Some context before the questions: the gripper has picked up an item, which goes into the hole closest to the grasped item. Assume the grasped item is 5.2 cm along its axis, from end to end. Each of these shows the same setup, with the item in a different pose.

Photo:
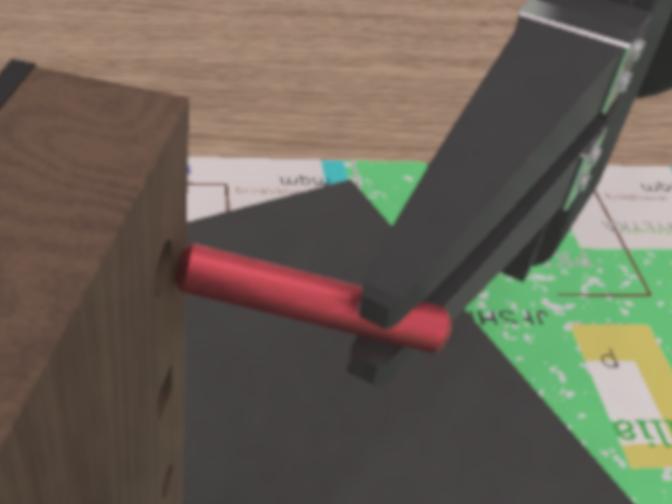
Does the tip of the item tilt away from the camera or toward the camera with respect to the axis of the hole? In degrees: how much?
toward, 16.2°

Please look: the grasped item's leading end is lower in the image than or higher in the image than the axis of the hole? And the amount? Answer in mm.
higher, 1.1 mm

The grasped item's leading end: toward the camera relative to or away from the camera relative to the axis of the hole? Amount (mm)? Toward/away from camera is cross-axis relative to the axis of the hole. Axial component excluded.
away, 6.9 mm

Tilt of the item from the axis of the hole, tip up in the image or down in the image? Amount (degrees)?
up, 1.3°

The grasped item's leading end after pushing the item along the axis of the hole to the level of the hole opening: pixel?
(173, 264)

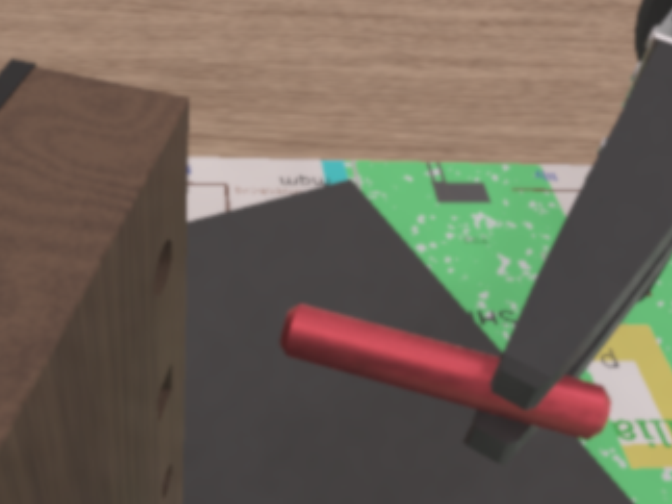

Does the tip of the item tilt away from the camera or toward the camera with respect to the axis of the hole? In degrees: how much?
away, 3.0°

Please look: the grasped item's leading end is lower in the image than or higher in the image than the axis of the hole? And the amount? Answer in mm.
lower, 5.1 mm

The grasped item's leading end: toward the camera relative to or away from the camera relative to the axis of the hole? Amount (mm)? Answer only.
toward, 1.9 mm

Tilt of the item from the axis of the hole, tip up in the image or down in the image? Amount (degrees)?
up, 2.4°

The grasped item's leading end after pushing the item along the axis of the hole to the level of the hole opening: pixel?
(154, 297)

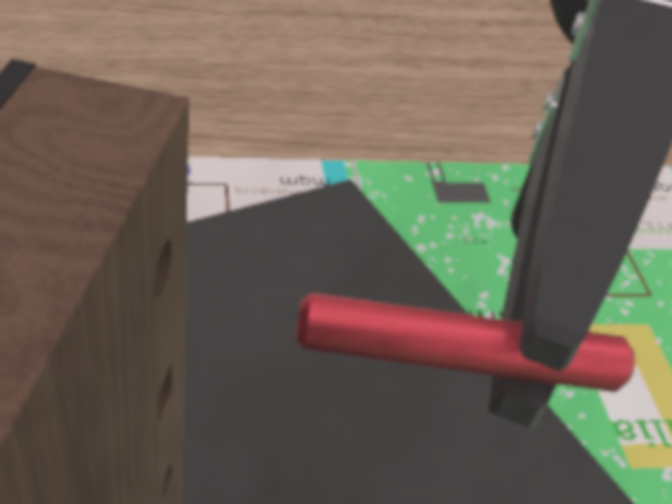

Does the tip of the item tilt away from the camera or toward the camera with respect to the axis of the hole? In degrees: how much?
toward, 4.5°

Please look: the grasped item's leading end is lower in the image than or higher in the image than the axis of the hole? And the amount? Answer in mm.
lower, 3.3 mm

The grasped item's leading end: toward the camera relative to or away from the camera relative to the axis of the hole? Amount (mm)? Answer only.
toward, 7.6 mm

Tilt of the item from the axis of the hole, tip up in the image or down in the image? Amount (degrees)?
down, 4.9°

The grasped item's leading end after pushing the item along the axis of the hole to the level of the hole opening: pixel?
(148, 285)

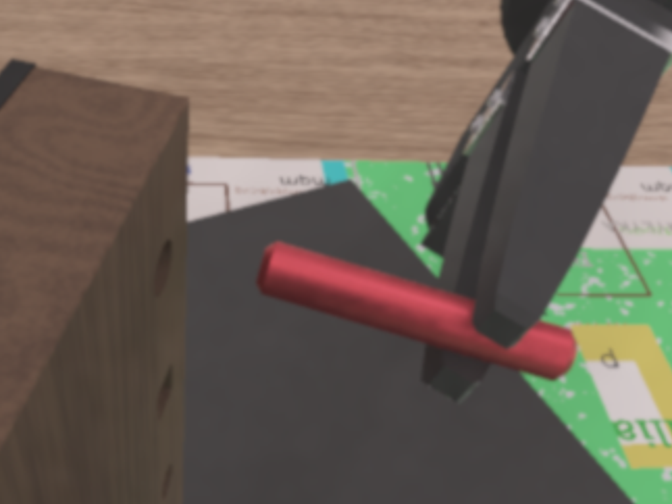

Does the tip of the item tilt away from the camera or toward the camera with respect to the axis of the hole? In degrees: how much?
toward, 4.1°

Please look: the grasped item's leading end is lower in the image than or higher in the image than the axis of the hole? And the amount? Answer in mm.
higher, 4.0 mm

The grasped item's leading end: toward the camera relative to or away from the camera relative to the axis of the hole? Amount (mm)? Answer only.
toward, 4.2 mm

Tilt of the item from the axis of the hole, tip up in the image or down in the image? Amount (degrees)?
up, 4.0°

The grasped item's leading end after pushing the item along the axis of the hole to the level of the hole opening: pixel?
(162, 243)

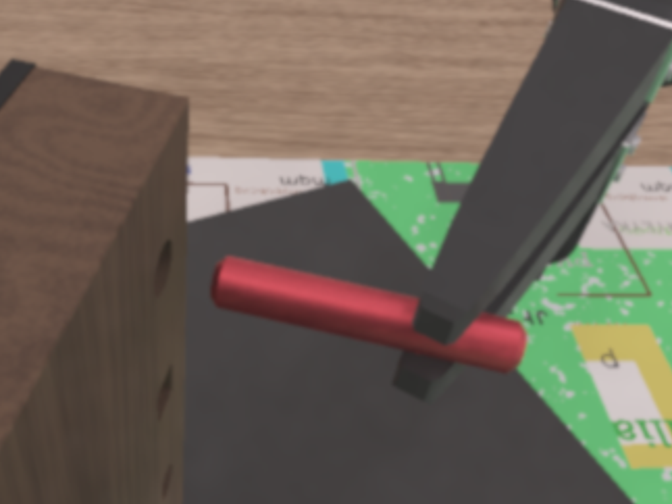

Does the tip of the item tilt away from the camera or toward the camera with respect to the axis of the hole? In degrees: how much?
0.0°

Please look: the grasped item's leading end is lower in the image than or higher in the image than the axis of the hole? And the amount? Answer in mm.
0.0 mm

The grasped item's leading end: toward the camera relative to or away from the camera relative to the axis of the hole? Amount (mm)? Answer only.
0.0 mm

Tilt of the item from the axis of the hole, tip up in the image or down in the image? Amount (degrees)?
0.0°

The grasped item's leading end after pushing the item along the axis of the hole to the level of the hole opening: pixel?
(163, 268)

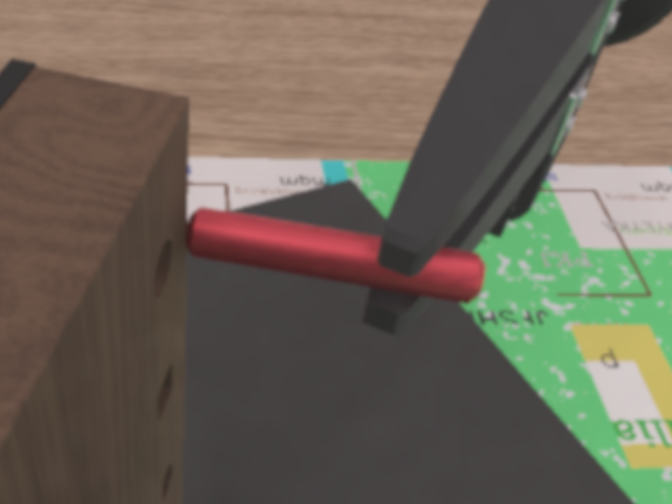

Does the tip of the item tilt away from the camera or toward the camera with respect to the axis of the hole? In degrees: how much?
toward, 1.9°

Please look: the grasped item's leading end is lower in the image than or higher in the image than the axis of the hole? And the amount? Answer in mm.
higher, 7.4 mm

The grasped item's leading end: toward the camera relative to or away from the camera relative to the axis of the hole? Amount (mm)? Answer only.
away, 7.1 mm

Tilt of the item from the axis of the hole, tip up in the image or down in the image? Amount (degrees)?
down, 2.8°

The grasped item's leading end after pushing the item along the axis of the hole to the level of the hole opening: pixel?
(180, 228)

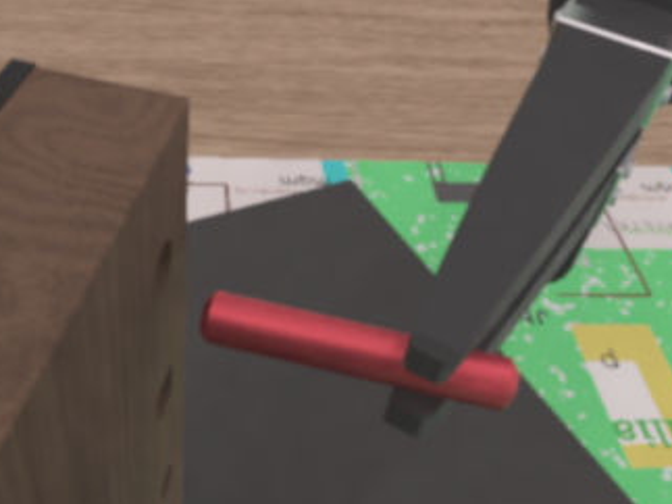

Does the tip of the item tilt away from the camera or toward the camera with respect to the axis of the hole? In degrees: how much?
0.0°

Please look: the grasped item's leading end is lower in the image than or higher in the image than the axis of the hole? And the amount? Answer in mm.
lower, 6.1 mm

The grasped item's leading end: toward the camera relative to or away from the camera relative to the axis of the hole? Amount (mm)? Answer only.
toward, 1.3 mm

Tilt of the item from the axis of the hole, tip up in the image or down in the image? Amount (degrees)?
0.0°

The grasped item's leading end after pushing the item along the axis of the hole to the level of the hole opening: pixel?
(153, 303)

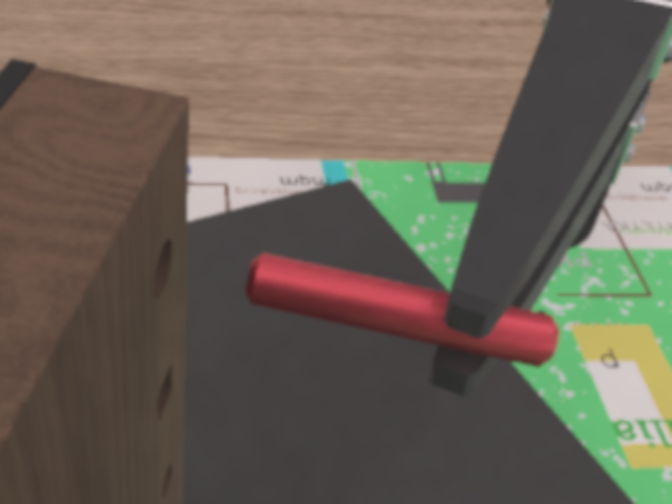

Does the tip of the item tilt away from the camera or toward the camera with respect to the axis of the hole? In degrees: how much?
toward, 1.6°

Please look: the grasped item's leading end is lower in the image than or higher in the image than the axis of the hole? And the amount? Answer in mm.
higher, 1.8 mm

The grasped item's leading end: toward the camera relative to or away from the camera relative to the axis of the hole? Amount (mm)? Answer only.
away, 2.1 mm

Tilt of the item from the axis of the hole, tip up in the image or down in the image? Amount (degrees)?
down, 0.4°

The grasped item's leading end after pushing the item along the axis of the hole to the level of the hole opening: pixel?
(168, 258)
